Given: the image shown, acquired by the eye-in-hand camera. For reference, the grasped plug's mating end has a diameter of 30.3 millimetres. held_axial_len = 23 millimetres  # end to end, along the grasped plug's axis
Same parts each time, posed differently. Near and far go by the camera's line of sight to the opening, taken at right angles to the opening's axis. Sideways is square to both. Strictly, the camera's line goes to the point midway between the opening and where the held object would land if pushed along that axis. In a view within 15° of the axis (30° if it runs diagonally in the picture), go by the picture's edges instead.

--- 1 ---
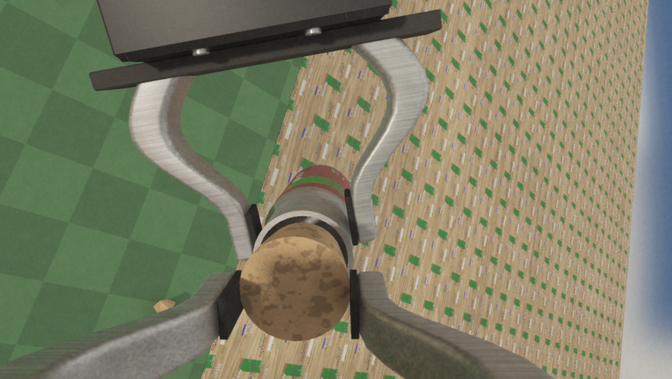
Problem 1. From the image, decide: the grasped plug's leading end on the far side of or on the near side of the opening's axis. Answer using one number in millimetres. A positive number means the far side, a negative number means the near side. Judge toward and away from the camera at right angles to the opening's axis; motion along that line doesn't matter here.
0.0
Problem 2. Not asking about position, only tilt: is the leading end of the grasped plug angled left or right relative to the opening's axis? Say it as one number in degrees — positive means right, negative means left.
0
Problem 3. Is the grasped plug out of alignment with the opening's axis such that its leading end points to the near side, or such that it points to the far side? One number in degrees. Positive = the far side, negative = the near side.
0
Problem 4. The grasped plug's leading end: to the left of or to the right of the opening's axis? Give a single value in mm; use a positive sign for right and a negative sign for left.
0.0
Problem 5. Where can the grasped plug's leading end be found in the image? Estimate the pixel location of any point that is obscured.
[302, 260]
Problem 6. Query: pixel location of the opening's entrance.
[303, 259]
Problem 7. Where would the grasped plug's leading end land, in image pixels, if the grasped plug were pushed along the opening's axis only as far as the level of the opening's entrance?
[303, 259]

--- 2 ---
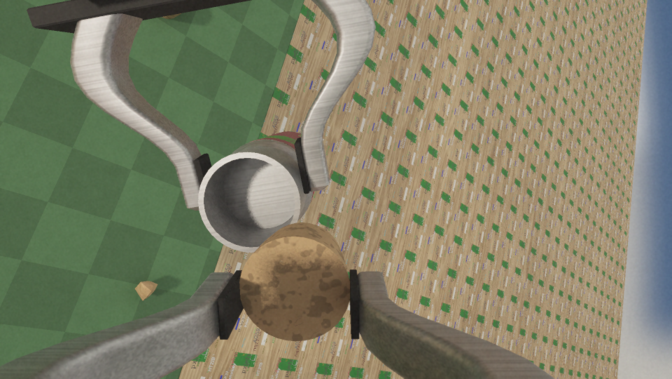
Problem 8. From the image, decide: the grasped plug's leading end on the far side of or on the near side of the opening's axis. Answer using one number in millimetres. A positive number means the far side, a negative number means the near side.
8.1
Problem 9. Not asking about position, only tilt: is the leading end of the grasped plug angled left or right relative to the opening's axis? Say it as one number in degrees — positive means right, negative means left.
0
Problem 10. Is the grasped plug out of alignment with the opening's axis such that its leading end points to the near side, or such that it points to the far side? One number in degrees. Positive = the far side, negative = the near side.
0
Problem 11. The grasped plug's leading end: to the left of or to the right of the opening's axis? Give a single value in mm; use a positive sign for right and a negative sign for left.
25.5
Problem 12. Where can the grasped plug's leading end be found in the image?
[302, 260]
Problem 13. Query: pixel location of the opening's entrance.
[249, 203]
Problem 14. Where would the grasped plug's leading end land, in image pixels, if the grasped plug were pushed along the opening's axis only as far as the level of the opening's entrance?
[303, 258]

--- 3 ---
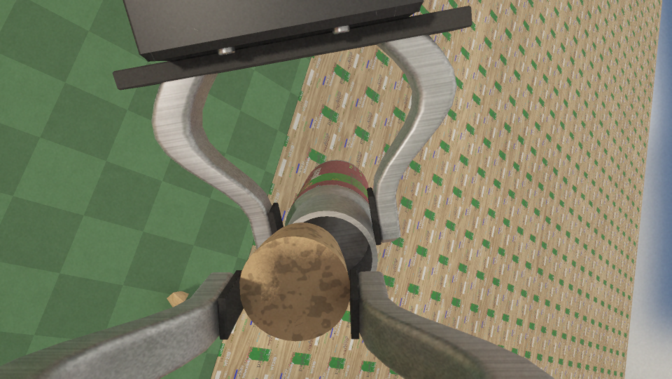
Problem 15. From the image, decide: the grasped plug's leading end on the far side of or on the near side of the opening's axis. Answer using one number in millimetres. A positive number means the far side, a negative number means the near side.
2.0
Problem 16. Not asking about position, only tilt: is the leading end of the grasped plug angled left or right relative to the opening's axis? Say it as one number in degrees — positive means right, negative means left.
-1
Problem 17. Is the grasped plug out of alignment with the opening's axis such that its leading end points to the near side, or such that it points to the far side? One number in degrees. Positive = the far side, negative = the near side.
2
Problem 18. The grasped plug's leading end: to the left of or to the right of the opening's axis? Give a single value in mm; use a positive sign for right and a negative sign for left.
-8.1
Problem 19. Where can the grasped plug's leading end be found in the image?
[302, 260]
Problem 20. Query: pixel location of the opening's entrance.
[327, 259]
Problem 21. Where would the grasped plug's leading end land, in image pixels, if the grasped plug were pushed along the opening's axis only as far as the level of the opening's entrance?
[302, 260]

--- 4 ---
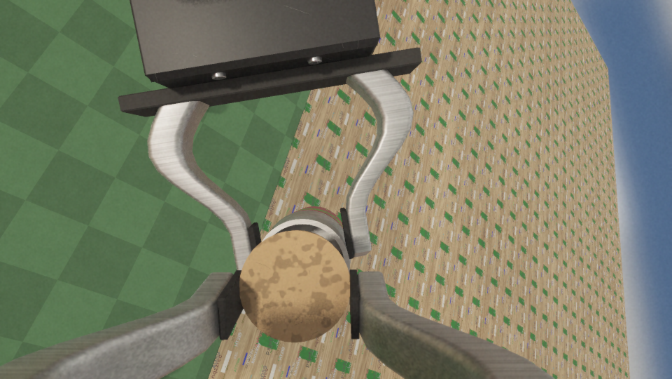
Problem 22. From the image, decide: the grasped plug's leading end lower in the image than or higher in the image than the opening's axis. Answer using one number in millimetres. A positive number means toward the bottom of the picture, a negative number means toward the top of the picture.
0.0
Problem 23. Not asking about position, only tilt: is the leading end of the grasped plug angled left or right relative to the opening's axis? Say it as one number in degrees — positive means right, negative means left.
-1
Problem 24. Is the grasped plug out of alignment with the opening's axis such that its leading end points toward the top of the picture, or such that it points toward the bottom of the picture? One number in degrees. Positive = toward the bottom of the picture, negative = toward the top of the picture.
0
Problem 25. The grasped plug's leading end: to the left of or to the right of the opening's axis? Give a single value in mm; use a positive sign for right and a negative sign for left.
0.0
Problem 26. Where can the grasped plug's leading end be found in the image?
[300, 271]
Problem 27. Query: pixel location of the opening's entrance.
[302, 266]
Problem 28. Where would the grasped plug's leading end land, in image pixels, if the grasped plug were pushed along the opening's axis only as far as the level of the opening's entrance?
[302, 266]

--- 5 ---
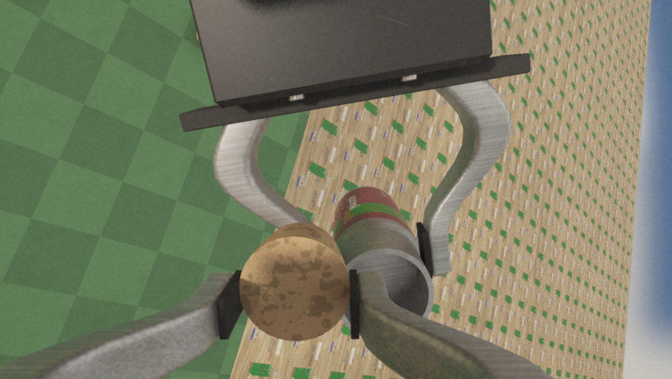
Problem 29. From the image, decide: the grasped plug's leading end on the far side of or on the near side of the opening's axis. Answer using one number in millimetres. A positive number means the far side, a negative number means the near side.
-13.2
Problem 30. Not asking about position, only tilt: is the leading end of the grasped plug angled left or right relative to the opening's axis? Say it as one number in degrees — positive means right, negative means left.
-1
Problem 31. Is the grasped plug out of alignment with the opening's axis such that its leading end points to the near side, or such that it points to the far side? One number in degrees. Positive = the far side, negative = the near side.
0
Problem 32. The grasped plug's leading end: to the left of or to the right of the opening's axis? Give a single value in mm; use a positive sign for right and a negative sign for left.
-28.8
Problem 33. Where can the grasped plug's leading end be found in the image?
[301, 260]
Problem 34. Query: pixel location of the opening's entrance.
[384, 296]
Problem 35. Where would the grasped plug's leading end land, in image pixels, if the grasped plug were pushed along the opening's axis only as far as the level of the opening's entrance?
[301, 260]

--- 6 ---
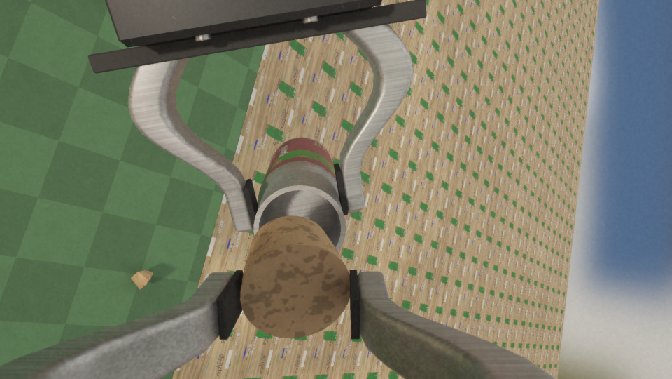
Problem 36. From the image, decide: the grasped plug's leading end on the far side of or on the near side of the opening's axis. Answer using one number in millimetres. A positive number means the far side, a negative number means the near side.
1.5
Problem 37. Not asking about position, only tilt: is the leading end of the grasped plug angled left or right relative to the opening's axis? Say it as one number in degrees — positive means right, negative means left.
-8
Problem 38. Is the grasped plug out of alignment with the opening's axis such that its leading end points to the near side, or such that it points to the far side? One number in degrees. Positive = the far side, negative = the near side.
-6
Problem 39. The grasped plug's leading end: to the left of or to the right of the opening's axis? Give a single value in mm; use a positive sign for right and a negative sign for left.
-3.2
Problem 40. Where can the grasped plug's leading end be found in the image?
[289, 251]
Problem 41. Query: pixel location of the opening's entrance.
[300, 229]
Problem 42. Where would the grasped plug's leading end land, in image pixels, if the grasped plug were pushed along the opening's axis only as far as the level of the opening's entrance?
[291, 233]

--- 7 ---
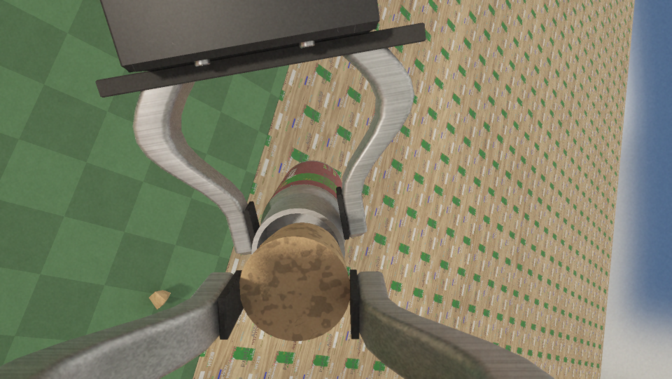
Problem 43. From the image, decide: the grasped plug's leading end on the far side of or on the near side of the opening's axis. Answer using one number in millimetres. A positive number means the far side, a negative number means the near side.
-2.6
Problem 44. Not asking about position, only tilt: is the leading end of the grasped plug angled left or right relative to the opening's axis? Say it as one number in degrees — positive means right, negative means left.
2
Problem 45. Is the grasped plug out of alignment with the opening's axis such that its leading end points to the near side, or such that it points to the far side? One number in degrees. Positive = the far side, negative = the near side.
1
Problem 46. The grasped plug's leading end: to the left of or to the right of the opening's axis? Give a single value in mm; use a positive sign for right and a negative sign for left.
2.0
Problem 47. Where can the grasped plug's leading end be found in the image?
[302, 260]
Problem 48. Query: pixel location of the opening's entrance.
[298, 253]
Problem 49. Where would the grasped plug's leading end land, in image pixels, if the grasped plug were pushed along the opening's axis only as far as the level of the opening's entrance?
[305, 248]
